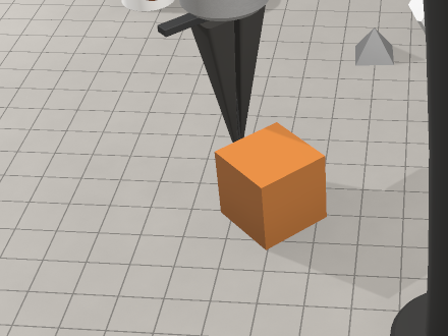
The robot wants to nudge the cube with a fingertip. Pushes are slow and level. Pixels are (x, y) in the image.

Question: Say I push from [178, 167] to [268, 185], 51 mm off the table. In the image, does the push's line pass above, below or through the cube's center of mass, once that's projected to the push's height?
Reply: Below it

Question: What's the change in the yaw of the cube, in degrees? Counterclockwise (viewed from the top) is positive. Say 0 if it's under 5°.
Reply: 23
